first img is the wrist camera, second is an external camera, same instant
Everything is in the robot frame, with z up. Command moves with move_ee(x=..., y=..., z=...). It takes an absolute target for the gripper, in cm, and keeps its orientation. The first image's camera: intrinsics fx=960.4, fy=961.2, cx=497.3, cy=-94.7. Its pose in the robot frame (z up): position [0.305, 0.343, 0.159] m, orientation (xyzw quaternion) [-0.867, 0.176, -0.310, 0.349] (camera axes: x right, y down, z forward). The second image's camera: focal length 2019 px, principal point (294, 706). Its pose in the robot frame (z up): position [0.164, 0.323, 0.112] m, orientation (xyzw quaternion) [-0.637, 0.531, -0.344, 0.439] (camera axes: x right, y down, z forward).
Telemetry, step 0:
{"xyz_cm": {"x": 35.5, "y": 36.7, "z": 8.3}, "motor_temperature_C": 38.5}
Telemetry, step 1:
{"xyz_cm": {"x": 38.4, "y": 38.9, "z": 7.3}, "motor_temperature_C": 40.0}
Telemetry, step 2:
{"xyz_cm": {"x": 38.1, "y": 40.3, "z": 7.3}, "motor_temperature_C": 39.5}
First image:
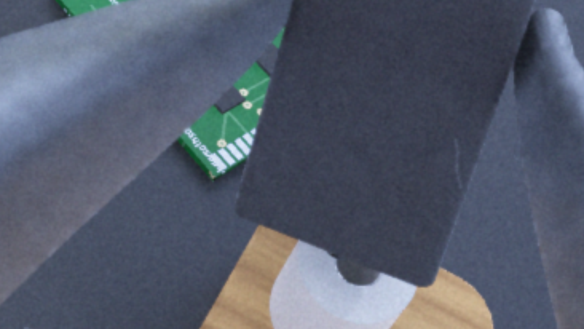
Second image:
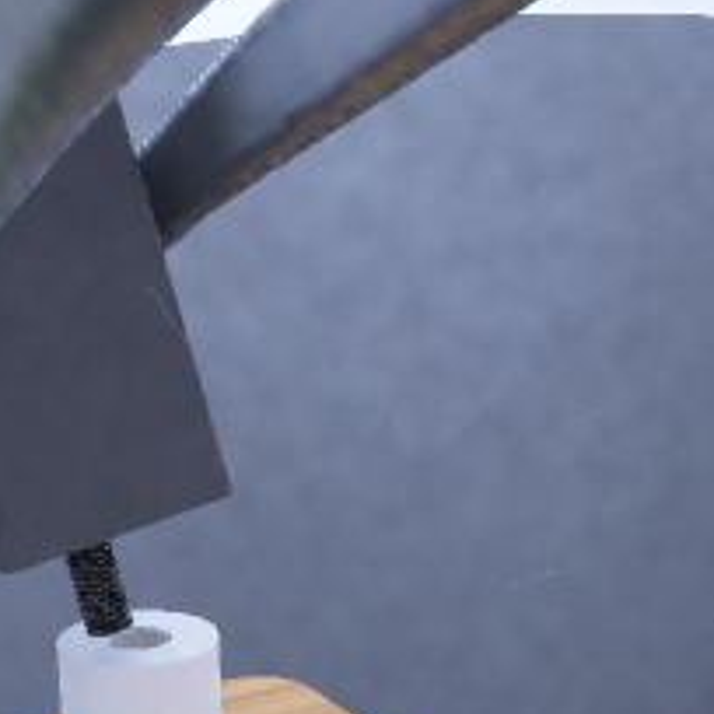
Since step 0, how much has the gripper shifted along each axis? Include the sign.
{"x": 2.6, "y": 3.6, "z": -1.0}
